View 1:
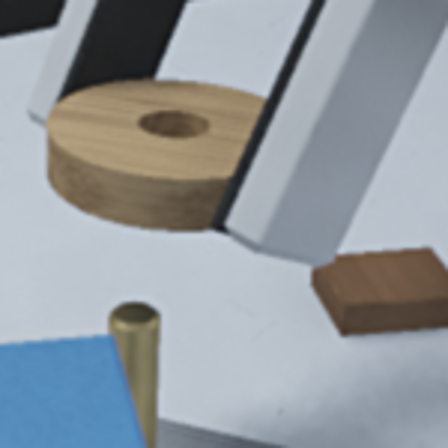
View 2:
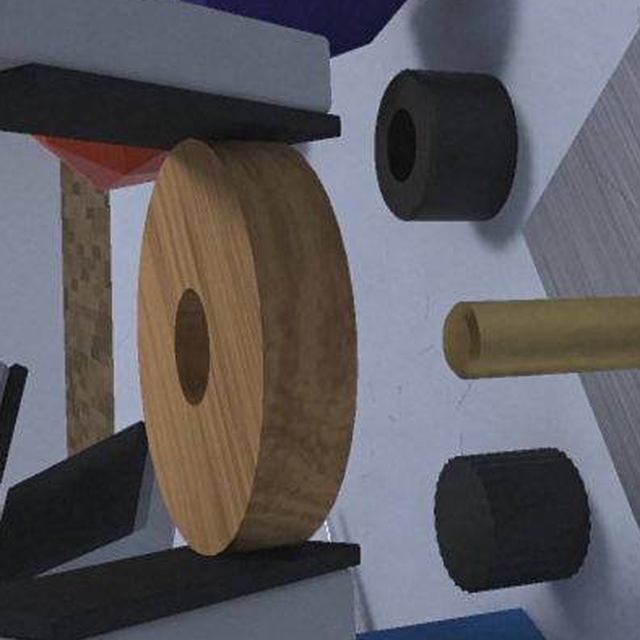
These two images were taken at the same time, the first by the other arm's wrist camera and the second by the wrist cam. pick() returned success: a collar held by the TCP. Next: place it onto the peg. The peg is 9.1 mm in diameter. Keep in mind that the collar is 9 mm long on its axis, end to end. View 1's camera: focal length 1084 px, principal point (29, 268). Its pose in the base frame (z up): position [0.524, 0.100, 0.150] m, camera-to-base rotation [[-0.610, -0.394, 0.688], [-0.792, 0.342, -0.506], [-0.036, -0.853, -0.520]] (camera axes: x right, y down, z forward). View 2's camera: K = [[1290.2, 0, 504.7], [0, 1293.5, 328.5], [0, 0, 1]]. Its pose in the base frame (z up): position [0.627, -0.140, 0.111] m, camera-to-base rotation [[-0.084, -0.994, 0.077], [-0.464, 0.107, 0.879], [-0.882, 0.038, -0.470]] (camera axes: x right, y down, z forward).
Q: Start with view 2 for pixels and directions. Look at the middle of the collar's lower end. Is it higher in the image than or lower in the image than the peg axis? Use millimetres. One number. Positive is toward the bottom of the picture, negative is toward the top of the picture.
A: -0.6
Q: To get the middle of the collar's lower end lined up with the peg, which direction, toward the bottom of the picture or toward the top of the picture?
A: down
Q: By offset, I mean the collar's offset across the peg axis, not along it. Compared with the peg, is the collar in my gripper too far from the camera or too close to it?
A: It's too close to the camera.
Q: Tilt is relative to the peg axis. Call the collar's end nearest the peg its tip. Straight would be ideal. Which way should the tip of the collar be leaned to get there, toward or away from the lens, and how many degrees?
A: Toward the lens, 2°
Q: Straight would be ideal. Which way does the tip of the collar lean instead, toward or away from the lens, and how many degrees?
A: Away from the lens, 2°
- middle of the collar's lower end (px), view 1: (170, 174)
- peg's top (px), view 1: (134, 312)
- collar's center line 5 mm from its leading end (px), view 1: (172, 146)
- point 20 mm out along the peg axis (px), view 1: (136, 209)
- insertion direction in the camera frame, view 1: [0.04, 0.85, 0.52]
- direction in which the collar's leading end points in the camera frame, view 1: [0.00, 0.86, 0.50]
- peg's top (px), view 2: (455, 341)
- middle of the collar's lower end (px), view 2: (277, 343)
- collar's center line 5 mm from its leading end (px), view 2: (229, 345)
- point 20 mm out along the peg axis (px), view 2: (289, 348)
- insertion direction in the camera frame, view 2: [0.88, -0.04, 0.47]
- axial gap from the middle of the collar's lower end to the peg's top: 23.8 mm
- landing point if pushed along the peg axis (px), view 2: (484, 334)
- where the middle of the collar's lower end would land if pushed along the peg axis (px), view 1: (166, 297)
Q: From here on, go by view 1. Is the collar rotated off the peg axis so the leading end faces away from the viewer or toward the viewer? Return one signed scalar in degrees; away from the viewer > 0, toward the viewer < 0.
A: -1
